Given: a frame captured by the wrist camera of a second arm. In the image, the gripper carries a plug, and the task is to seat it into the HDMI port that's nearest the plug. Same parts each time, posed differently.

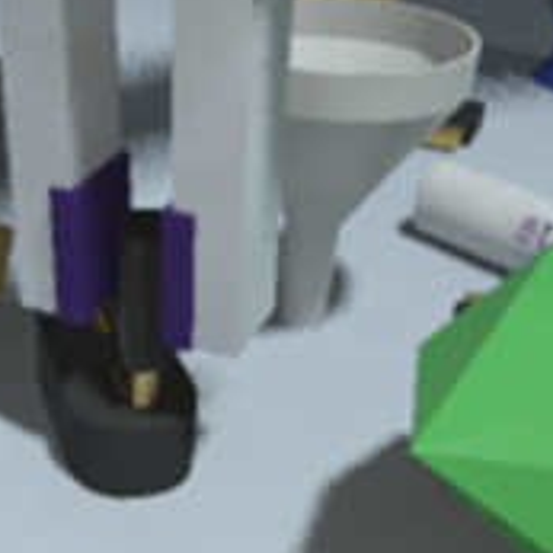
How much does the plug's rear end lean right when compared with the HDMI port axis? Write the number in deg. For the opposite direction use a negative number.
-1
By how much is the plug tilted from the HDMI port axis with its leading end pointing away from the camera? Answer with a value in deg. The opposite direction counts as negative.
-4
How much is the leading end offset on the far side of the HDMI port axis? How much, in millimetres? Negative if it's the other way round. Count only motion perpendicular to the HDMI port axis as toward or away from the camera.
-1
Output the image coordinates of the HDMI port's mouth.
(136, 388)
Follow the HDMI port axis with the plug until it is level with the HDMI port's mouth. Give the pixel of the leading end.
(142, 391)
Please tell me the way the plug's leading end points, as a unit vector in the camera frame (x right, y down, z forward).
[0.01, 0.88, 0.47]
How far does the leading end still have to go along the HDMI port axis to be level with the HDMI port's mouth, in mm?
1 mm

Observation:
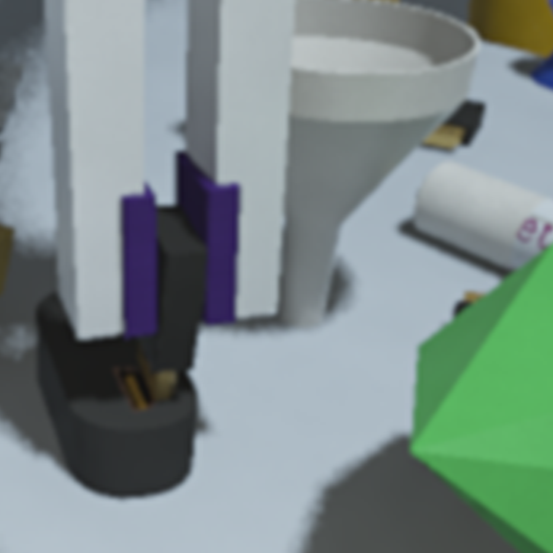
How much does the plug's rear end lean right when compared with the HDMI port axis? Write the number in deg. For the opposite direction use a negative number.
3
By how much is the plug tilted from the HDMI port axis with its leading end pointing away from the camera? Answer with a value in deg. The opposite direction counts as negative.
4
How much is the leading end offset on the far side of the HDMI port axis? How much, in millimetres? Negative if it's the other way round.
3
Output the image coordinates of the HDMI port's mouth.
(136, 388)
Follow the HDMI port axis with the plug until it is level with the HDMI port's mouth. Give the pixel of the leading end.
(156, 381)
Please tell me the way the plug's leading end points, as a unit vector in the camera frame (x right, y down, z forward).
[-0.05, 0.81, 0.59]
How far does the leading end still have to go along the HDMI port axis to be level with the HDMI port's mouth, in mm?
1 mm

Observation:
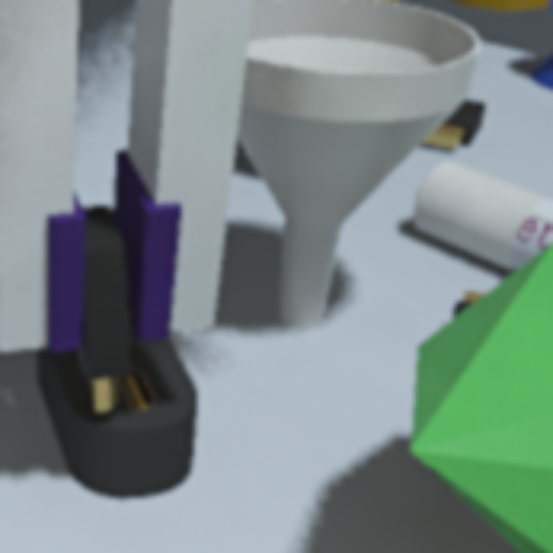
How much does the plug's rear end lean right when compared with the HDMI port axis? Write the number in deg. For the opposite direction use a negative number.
-3
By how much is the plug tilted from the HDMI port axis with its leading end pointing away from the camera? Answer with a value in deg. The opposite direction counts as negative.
1
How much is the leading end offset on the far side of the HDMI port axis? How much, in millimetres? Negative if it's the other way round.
-7
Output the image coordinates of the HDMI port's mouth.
(136, 388)
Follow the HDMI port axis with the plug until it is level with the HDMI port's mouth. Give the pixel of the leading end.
(102, 407)
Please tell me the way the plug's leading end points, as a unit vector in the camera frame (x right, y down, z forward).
[0.05, 0.84, 0.54]
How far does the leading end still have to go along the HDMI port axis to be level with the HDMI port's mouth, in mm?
4 mm

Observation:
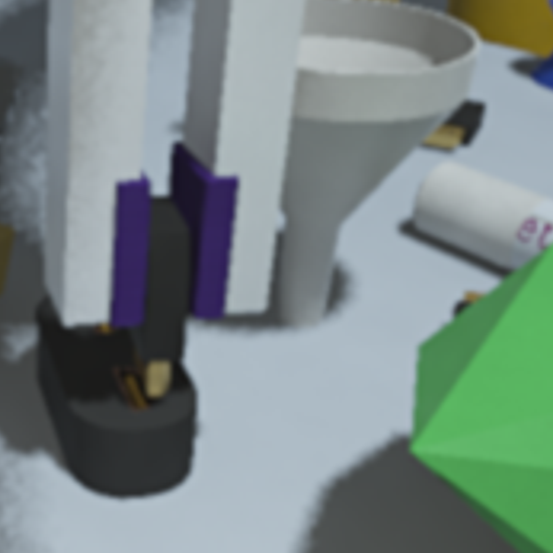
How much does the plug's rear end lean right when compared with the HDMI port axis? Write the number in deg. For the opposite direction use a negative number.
-1
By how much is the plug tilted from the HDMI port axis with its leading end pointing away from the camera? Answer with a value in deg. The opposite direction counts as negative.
-2
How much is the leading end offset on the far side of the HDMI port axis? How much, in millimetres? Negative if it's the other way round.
0
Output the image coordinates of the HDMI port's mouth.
(136, 388)
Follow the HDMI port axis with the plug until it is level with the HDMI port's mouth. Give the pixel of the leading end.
(151, 389)
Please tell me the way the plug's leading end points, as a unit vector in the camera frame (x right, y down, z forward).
[0.00, 0.87, 0.50]
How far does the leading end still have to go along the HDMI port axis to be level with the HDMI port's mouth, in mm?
3 mm

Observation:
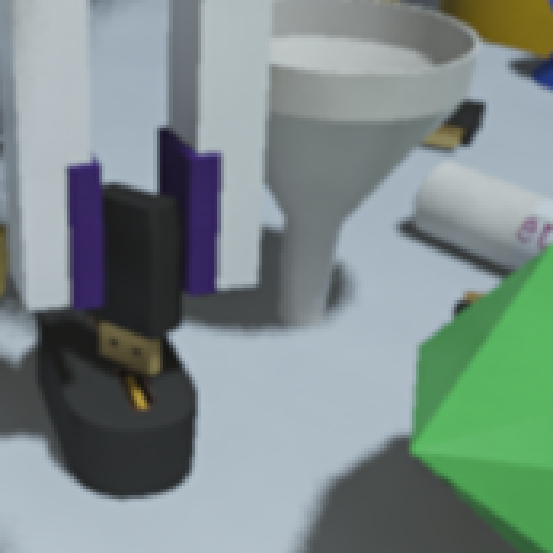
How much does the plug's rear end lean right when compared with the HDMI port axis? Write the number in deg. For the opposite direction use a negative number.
-2
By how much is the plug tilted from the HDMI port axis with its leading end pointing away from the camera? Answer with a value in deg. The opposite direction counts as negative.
-6
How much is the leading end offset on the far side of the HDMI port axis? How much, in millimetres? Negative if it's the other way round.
4
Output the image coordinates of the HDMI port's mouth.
(136, 388)
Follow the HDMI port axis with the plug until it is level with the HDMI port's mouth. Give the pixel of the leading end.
(131, 376)
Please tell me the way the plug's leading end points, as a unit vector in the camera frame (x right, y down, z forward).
[0.02, 0.90, 0.44]
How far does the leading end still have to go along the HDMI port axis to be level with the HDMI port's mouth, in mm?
4 mm

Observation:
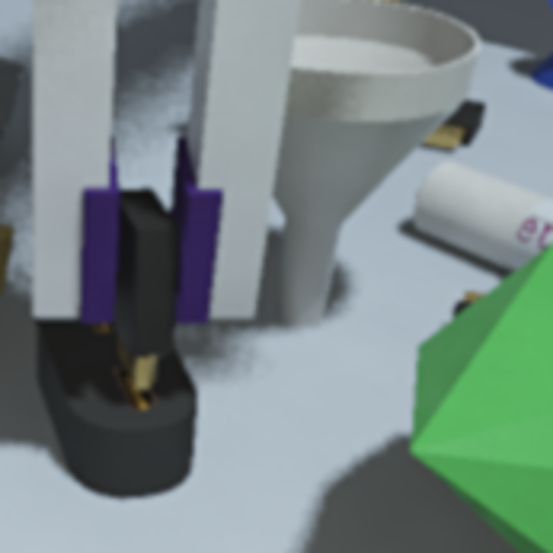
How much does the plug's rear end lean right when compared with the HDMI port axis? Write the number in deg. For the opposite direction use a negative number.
1
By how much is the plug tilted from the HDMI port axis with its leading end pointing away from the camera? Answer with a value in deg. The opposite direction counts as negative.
0
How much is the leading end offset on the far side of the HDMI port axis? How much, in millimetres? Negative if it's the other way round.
0
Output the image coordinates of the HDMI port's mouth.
(136, 388)
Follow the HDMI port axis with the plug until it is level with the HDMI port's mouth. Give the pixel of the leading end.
(136, 388)
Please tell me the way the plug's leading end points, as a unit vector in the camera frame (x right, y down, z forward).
[-0.01, 0.85, 0.53]
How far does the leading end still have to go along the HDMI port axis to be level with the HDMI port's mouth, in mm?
5 mm

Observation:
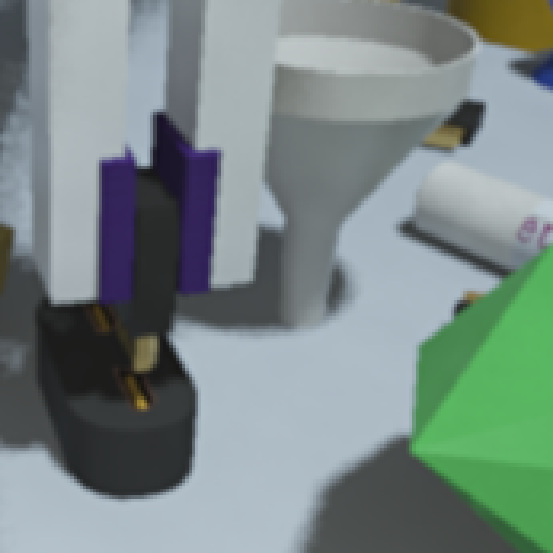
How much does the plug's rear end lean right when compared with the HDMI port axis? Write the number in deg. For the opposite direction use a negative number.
0
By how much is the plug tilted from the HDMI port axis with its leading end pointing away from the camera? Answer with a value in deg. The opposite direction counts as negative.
0
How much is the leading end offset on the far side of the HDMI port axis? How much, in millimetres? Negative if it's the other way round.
0
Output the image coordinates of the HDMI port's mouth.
(136, 388)
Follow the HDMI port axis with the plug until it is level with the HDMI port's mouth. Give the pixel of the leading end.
(136, 388)
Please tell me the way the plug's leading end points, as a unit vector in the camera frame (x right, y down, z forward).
[0.00, 0.85, 0.53]
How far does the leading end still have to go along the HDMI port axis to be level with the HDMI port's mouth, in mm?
9 mm

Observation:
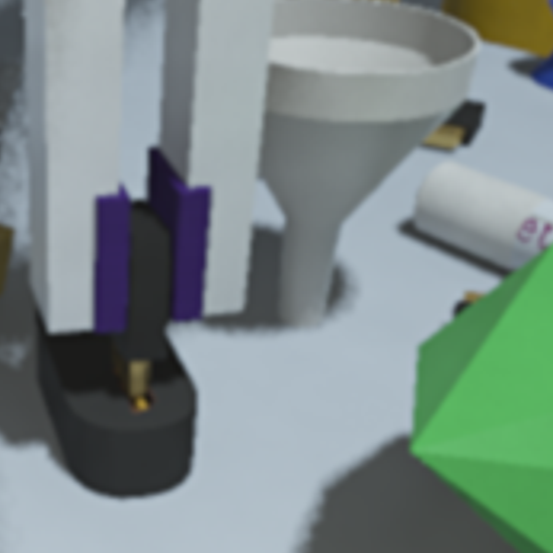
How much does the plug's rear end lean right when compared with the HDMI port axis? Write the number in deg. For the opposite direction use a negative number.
0
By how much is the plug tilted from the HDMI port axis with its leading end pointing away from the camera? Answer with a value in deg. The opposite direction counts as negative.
-4
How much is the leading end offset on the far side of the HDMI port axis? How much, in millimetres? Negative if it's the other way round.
2
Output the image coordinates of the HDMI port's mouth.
(136, 388)
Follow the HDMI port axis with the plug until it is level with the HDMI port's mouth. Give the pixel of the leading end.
(131, 381)
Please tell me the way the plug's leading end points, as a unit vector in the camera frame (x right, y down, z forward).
[-0.01, 0.89, 0.46]
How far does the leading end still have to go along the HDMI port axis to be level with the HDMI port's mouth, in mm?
1 mm
